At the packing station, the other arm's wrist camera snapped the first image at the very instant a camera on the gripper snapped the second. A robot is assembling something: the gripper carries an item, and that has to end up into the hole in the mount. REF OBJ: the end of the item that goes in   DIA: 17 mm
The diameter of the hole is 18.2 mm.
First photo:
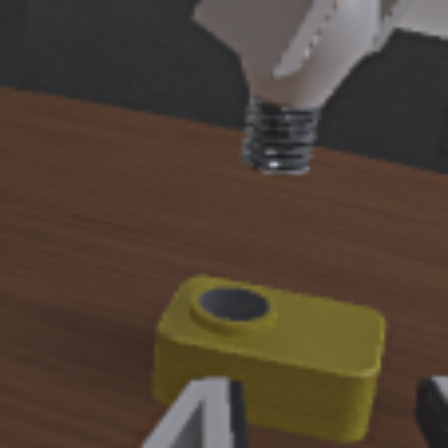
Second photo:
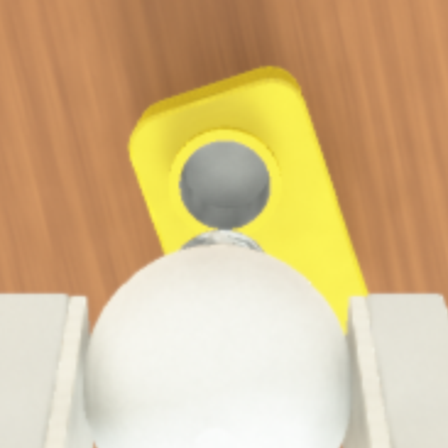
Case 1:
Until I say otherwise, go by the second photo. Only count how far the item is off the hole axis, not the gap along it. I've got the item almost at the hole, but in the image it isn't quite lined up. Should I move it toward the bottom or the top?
top
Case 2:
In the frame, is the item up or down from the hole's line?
It's down from the line in the frame.
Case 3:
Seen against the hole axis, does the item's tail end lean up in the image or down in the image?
down
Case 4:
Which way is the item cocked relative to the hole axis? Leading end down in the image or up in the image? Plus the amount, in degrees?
up, 2°
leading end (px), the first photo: x=274, y=163
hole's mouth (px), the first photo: x=234, y=303
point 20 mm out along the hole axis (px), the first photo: x=243, y=232
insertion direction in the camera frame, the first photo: [-0.11, 0.87, 0.48]
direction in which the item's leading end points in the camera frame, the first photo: [-0.16, 0.86, 0.49]
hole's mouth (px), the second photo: x=224, y=185
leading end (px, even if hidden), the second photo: x=221, y=276
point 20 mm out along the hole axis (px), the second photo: x=222, y=211
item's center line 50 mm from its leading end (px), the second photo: x=216, y=428
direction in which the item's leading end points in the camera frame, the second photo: [0.01, -0.20, 0.98]
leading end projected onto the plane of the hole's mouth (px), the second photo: x=226, y=214
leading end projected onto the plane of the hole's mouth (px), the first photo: x=255, y=310
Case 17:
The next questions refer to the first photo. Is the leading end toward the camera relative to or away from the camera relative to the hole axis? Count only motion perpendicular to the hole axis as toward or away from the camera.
toward
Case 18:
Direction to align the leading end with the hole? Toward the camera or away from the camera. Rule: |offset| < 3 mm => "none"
none
